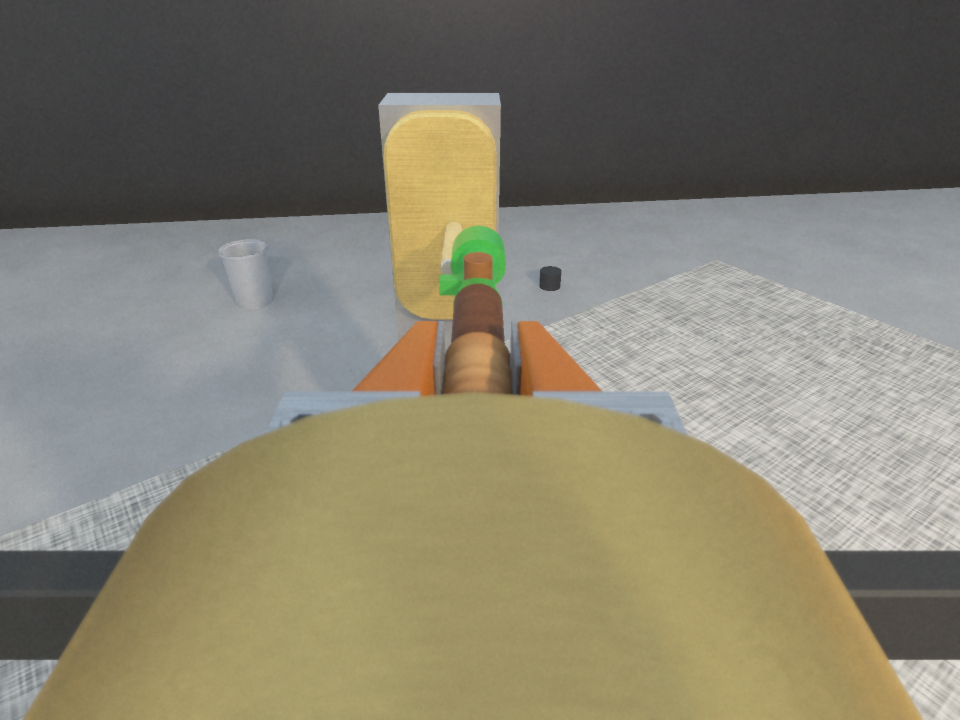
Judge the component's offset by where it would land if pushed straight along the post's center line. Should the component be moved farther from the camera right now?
Yes
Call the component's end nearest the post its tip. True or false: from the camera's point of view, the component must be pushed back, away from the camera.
True
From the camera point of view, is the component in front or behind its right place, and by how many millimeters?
In front, 5.7 mm
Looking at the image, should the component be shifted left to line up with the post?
Yes
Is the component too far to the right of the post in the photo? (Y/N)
Y
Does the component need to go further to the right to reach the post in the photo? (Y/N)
N
